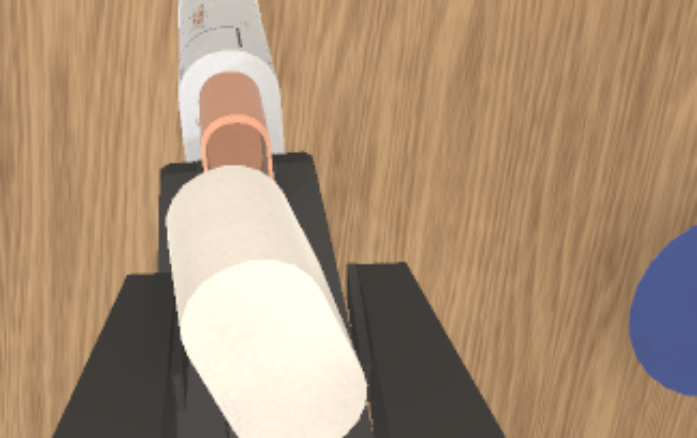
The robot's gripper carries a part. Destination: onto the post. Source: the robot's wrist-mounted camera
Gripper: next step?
Tilt the part's tail end 3.7° to the left, pivoting on its leading end. Turn it 20.8° clockwise, as seen from its tail end. Move the part 0.6 mm nearer to the camera. Then slide it straight on.

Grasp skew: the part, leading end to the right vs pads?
no

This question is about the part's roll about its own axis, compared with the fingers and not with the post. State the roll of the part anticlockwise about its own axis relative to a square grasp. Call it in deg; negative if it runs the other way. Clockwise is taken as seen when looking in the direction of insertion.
22.9

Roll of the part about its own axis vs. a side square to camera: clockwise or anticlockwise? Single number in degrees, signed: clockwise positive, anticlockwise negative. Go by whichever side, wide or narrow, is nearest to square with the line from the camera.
-11.7

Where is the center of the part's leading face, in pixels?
x=246, y=255

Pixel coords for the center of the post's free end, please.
x=239, y=179

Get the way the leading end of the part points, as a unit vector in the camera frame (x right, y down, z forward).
[-0.18, -0.47, 0.87]

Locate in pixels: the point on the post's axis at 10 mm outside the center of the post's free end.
x=242, y=203

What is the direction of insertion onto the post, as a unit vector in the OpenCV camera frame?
[-0.12, -0.47, 0.87]

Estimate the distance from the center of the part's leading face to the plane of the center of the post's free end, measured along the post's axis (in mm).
27.1 mm

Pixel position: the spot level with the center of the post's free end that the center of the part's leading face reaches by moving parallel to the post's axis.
x=237, y=183

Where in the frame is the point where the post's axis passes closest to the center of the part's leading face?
x=248, y=251

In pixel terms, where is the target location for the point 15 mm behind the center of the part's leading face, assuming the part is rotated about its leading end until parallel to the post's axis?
x=253, y=305

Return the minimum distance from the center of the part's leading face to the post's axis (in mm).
0.6 mm
